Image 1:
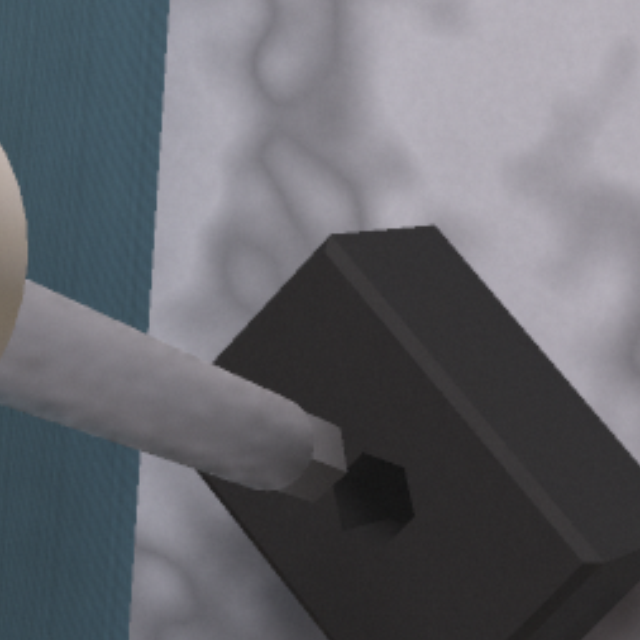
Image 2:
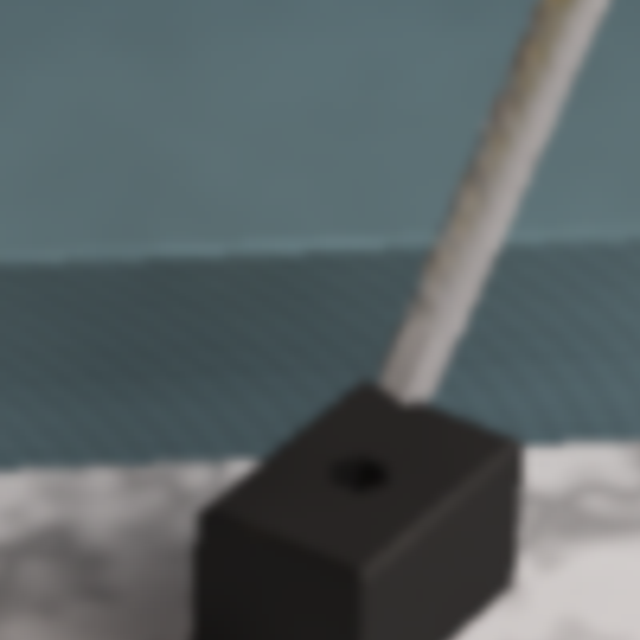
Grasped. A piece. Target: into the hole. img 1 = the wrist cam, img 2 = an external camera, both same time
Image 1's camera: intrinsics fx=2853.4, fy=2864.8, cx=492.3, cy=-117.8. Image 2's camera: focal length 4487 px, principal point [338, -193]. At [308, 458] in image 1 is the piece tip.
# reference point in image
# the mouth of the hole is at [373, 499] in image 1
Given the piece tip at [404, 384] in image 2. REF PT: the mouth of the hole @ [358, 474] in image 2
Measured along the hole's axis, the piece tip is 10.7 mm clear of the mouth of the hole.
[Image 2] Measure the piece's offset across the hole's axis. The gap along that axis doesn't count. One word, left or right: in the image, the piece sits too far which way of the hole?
right

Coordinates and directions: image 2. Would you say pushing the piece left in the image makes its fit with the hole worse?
No

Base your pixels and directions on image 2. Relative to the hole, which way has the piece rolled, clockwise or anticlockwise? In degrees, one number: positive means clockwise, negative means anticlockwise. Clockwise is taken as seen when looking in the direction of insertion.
0.0

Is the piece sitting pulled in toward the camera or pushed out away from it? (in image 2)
Pushed out away from the camera, 0.7 mm.

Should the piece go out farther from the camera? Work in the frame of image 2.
No

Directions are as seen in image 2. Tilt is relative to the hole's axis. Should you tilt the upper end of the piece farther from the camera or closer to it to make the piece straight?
farther

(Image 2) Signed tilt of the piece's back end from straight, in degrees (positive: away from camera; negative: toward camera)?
-9.3°

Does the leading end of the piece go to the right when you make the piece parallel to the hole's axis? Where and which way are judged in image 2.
Yes

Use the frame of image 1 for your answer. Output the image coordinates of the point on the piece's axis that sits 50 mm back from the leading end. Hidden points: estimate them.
[63, 361]

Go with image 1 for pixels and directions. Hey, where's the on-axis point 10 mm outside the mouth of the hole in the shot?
[307, 518]

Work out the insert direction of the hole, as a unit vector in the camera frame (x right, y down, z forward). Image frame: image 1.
[0.41, 0.07, 0.91]

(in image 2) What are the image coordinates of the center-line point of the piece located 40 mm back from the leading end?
[531, 93]

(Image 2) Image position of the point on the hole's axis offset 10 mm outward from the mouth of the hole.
[363, 391]

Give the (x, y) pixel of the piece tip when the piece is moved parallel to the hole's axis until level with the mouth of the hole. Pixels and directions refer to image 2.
[399, 472]

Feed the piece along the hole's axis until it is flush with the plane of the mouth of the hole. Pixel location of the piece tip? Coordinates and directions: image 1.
[377, 441]
